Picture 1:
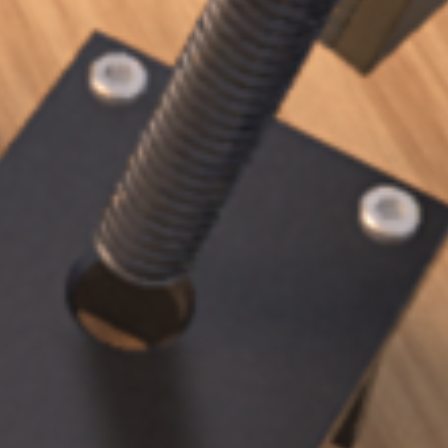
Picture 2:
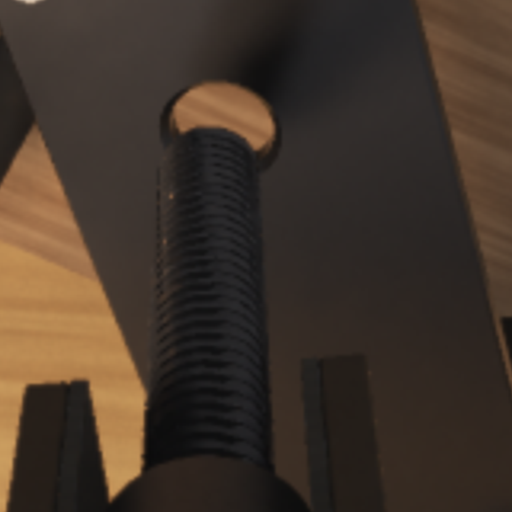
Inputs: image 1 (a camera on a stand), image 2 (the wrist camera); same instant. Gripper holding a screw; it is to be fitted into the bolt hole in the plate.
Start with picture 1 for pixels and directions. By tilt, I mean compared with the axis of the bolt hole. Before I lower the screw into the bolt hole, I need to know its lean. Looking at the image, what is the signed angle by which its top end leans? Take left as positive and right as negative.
-11°
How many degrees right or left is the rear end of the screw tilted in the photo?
11° right.
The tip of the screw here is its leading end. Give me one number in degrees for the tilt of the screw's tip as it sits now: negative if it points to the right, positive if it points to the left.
+11°
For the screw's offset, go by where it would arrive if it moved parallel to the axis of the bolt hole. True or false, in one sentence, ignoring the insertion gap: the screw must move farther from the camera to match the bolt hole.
False, it must not move farther from the camera.
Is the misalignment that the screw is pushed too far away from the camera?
Yes
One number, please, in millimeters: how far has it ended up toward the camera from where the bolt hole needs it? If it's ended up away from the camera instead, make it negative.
-0.6 mm
